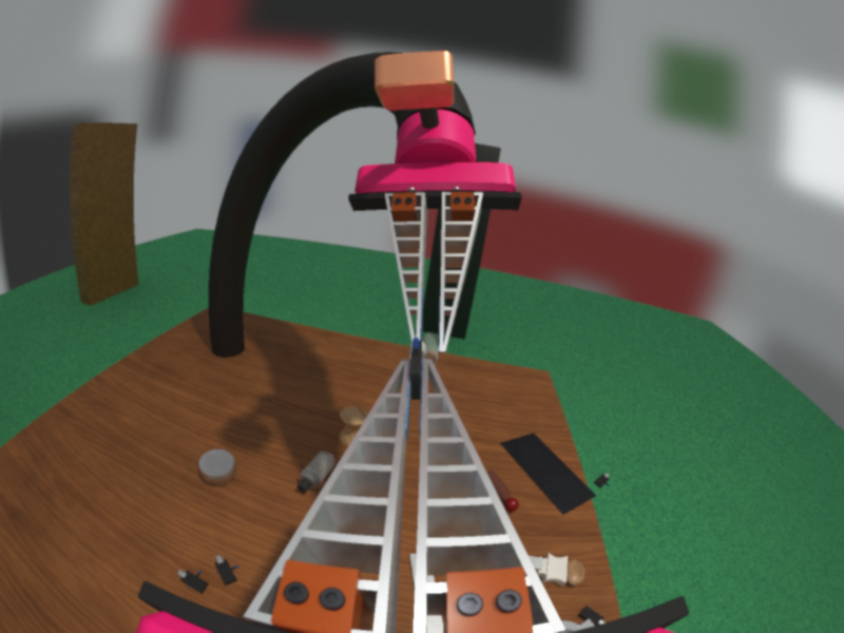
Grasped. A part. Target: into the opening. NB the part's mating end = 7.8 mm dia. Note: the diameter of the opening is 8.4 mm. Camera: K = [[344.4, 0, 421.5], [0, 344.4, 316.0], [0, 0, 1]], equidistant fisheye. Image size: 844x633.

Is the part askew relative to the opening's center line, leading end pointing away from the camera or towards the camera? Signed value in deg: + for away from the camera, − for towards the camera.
-3
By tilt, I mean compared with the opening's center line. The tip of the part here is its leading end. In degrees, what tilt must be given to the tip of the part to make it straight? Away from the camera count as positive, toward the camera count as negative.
+3°
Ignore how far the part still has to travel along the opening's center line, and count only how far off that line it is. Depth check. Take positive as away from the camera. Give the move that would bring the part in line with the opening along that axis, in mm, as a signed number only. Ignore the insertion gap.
+26.6
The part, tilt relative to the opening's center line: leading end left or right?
left
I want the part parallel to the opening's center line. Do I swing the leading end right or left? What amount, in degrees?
5° right
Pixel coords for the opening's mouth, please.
(428, 360)
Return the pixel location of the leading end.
(417, 346)
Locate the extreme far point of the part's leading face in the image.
(416, 353)
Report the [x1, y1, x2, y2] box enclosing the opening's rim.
[421, 354, 434, 366]
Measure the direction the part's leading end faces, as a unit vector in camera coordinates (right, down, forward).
[0.02, -0.46, 0.89]
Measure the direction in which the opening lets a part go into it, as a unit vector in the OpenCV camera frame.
[0.09, -0.40, 0.91]
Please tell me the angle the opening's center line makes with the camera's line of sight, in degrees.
31
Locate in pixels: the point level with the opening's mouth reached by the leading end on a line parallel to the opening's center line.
(423, 319)
